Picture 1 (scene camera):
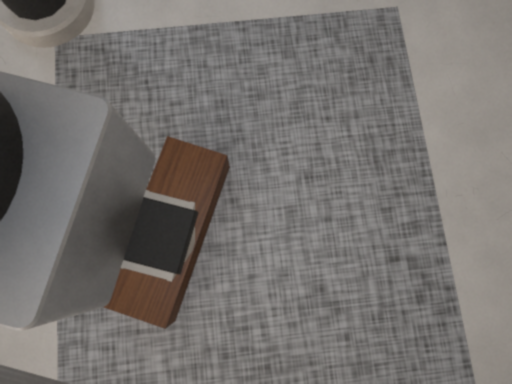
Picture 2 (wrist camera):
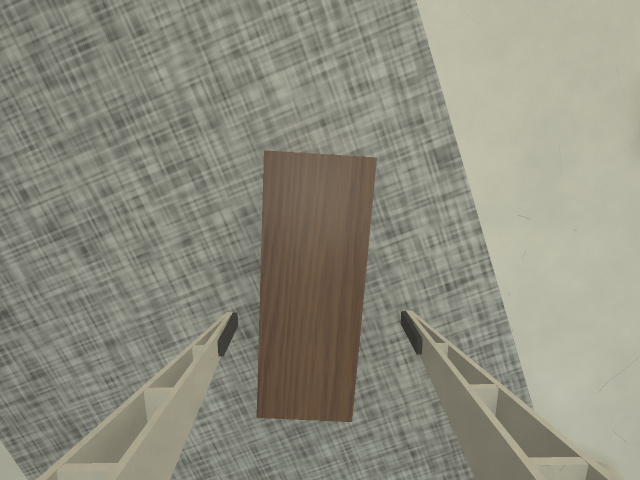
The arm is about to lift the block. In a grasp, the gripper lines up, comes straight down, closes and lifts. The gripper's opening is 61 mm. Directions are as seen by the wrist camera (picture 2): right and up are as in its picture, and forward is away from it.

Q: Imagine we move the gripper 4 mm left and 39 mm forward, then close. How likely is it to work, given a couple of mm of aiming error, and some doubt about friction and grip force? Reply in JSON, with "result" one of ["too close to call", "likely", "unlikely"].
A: {"result": "unlikely"}

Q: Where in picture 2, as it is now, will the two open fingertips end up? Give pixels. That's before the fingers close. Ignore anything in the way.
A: [248, 301] and [373, 300]
